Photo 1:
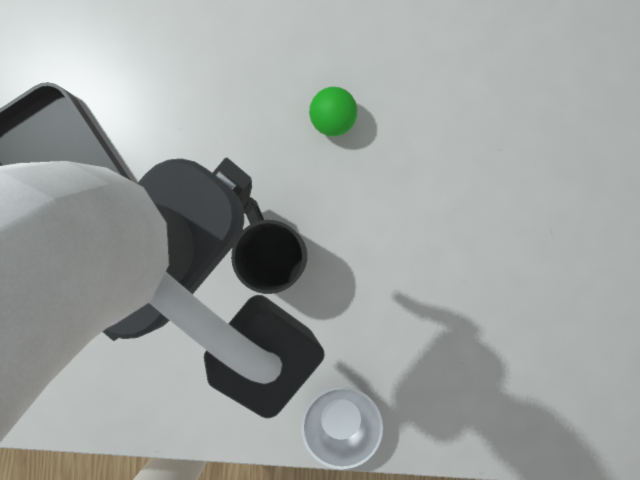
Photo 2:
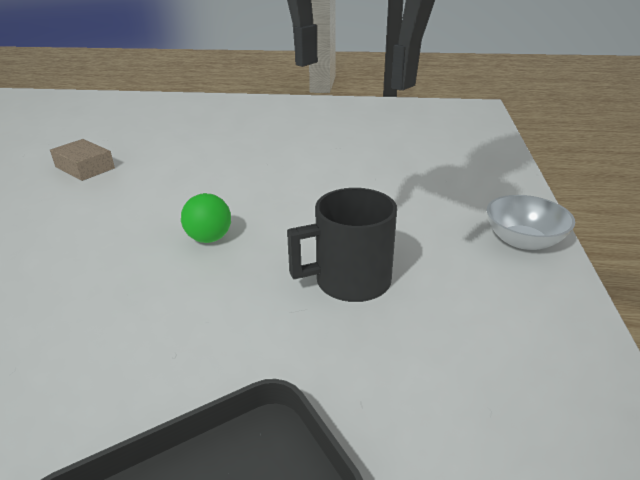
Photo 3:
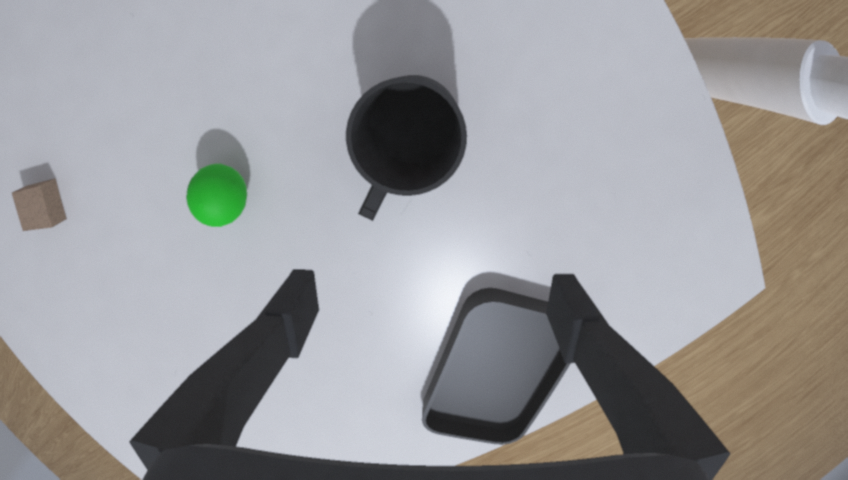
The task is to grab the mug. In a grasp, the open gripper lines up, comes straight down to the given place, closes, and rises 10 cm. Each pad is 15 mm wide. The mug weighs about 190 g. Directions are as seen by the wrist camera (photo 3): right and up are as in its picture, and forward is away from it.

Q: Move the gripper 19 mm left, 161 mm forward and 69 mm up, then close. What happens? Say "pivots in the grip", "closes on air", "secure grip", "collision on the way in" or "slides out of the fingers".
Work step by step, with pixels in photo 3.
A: Open fingertips: [348, 172] and [458, 172]
Their height above the table: 37 mm
Way in: clear.
The fingers overlap it by 46 mm from their tips.
Width at the pads: 52 mm
Once gripped, the pads press on it head-on.
Weight: about 190 g
Center of mass: [406, 134], 27 mm horizontally from the middle of where it's gripped
The pads can hold that.
Answer: secure grip

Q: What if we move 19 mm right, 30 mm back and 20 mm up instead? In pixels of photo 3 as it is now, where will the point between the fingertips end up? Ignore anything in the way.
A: [503, 236]

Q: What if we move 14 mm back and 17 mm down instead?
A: [433, 353]

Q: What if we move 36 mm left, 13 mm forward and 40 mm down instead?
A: [342, 388]

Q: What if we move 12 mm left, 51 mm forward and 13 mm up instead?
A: [403, 252]

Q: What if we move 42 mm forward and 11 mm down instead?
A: [430, 305]

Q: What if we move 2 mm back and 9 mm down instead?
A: [433, 320]

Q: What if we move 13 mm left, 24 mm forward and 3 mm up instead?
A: [398, 278]
